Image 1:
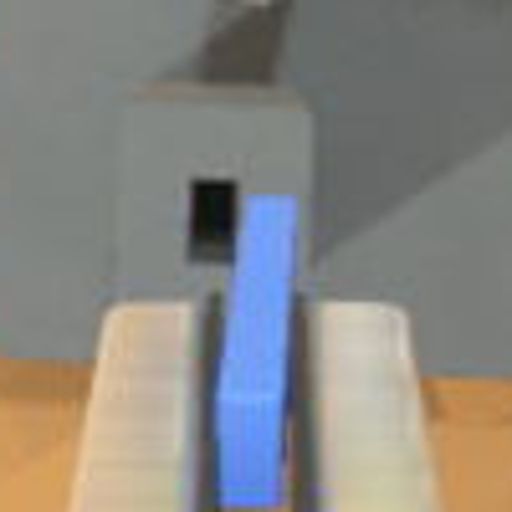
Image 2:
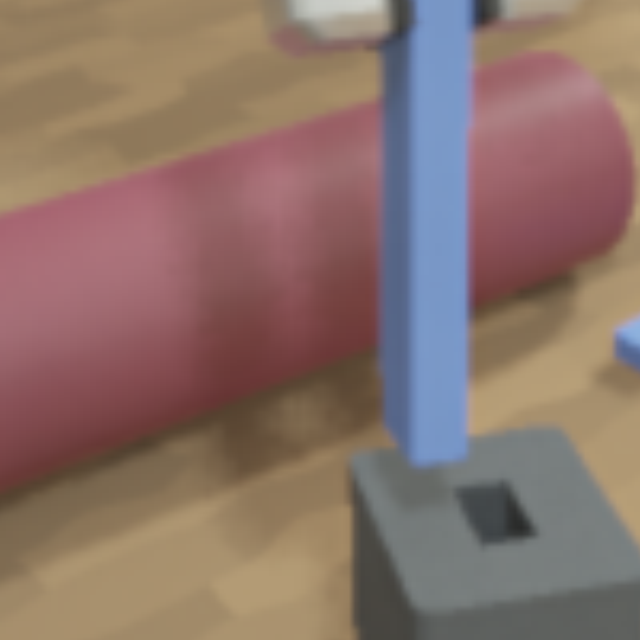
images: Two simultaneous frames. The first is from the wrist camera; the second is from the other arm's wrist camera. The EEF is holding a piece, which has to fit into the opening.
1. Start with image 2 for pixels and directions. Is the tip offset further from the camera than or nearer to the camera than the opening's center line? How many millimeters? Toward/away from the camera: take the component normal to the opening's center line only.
Nearer, 1 mm
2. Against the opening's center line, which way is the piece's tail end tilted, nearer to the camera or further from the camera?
Further
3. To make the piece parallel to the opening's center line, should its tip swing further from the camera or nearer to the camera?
Further
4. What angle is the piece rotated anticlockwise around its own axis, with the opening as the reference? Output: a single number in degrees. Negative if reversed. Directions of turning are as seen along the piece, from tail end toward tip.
2.5
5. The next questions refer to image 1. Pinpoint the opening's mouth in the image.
(213, 221)
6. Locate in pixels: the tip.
(272, 237)
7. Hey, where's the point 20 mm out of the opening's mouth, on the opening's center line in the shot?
(209, 257)
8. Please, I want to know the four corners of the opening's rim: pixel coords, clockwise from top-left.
(191, 178), (238, 180), (235, 266), (187, 263)
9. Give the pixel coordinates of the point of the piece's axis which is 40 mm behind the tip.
(253, 420)
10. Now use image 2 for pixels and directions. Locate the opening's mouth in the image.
(493, 511)
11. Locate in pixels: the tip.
(423, 444)
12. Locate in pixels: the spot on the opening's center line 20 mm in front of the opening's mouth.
(497, 270)
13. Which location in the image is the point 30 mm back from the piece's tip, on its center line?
(423, 31)
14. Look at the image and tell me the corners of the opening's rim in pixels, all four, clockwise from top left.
(450, 487), (505, 479), (538, 536), (480, 545)
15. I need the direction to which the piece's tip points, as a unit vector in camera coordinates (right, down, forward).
[0.03, 0.95, 0.32]
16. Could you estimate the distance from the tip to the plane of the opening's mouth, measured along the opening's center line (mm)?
7 mm
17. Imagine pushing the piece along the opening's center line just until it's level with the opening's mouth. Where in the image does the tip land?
(424, 521)
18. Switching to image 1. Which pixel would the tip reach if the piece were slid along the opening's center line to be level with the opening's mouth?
(271, 226)
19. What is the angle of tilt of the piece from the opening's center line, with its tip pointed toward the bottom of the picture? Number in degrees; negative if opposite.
-8.0
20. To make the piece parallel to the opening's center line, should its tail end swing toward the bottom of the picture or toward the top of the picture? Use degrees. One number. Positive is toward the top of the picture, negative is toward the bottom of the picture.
8.0
